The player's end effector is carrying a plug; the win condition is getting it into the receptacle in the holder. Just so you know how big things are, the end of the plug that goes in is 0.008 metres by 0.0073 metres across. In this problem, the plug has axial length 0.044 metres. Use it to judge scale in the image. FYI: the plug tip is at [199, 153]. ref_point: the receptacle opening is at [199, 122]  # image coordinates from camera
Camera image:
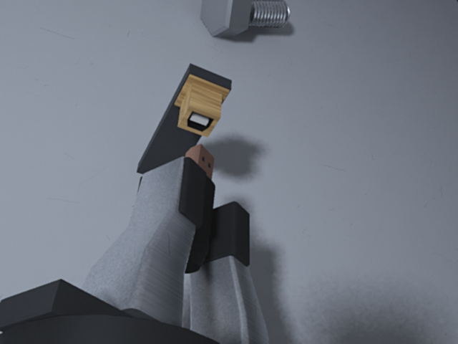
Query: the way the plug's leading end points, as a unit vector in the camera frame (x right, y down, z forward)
[0.06, -0.74, 0.67]

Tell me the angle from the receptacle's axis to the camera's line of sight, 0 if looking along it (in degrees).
44

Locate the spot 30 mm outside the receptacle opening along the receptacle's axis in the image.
[192, 186]

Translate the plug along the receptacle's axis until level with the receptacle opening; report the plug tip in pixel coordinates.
[202, 123]

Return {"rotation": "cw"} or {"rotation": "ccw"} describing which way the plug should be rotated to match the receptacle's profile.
{"rotation": "ccw"}

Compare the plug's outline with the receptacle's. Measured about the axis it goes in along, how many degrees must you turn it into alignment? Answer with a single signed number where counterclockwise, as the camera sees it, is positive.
+31 degrees
